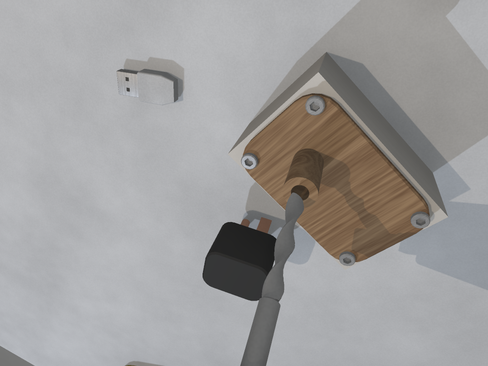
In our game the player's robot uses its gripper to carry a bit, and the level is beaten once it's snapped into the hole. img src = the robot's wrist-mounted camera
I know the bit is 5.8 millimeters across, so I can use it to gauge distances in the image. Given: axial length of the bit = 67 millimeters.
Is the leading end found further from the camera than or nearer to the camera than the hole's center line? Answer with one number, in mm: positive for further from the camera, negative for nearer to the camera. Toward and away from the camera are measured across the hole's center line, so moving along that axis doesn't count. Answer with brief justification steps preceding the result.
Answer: Leading end at (297, 198), hole at (300, 193)
Gap along the axis ≈ 2.8 mm
Pushed straight in, it lands at (298, 193)
Its miss has a component of 1.2 px further from the camera
Scale that way ≈ 2.54 px/mm
Offset = 1.2 / 2.54 = 0.5 mm
Final answer: 0.5
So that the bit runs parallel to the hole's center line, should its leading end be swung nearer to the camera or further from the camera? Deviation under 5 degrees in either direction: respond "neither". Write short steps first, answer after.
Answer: Leading end at (297, 198)
50 mm back along its center line: (256, 351)
If it were straight, that would be at (264, 319)
The difference has a component of 41.3 px further from the camera
At about 2.77 px/mm, that's 41.3 / 2.77 = 14.9 mm
Its back end leans asin(14.9 / 50) = 17° that way, so its leading end points nearer to the camera
Final answer: further
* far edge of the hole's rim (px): (298, 200)
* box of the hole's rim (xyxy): [290, 185, 309, 200]
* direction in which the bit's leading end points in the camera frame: [0.29, -0.72, 0.64]
